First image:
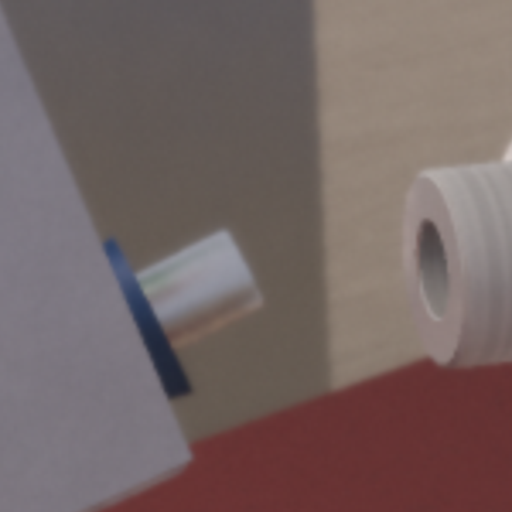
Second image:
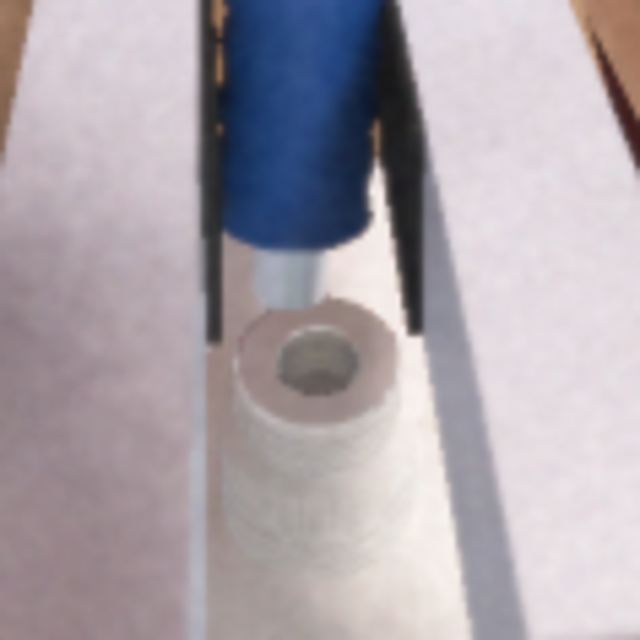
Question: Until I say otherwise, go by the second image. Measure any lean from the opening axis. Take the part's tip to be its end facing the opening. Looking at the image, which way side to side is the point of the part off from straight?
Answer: Left
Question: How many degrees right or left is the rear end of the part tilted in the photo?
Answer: 4° right.
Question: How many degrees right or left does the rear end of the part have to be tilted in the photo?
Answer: 4° left.
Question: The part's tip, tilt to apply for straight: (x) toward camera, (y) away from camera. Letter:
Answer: y
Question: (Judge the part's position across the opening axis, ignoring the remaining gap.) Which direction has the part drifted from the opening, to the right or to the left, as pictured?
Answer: It has drifted to the left.
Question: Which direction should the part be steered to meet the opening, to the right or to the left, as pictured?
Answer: It should be steered to the right.
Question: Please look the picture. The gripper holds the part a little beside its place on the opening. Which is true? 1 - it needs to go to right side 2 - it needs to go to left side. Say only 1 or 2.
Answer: 1
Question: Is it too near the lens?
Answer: Yes
